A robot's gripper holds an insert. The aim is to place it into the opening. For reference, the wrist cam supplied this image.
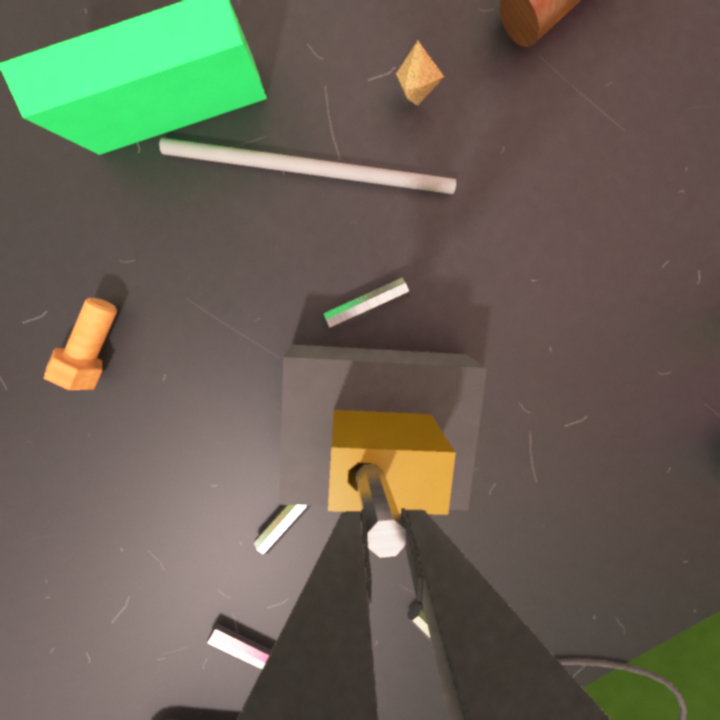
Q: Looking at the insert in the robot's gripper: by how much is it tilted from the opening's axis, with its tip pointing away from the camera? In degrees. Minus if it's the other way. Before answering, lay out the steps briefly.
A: If it were straight, the insert would be seen about 28° from end-on
It's seen about 23° from end-on
Its rear end leans 28 - 23 = 5° closer to the camera, so its tip points farther from the camera
Final answer: 5
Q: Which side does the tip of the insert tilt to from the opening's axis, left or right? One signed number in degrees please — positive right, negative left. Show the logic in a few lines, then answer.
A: Tip at x=370, y=477
30 mm back along its center line: x=380, y=514
If it were straight, that would be at x=376, y=523
The difference has a component of 4.7 px right
At about 3.24 px/mm, that's 4.7 / 3.24 = 1.5 mm
Its rear end leans asin(1.5 / 30) = 3° that way, so its tip points left
Final answer: -3
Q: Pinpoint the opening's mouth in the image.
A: x=363, y=477
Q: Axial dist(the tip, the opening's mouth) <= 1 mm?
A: yes
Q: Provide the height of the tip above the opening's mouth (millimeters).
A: 0.7 mm
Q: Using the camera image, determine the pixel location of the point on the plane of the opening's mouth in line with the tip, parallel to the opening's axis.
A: x=370, y=476
